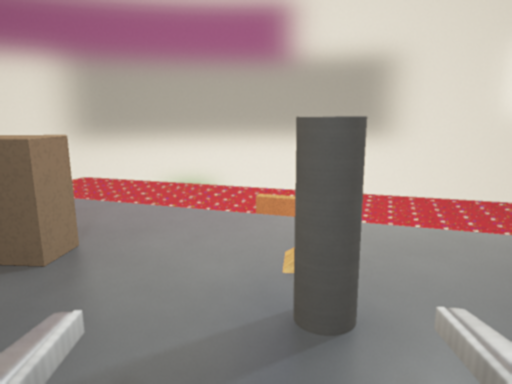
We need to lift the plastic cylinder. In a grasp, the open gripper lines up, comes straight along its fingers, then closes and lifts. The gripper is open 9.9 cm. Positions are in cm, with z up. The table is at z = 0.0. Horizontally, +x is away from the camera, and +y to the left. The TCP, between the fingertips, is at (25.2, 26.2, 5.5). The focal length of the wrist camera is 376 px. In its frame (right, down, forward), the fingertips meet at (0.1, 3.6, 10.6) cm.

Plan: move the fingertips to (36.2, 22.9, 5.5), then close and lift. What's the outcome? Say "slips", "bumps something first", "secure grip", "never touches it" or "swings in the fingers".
secure grip

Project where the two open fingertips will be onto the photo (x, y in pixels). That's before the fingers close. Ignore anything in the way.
(229, 217) and (402, 215)

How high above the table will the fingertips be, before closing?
5.5 cm

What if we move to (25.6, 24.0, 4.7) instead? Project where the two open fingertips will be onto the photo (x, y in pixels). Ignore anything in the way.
(167, 339) and (502, 336)

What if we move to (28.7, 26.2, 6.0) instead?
(124, 257) and (392, 254)

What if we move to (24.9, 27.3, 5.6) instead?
(40, 325) and (403, 321)

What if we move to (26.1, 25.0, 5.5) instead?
(137, 305) and (462, 302)
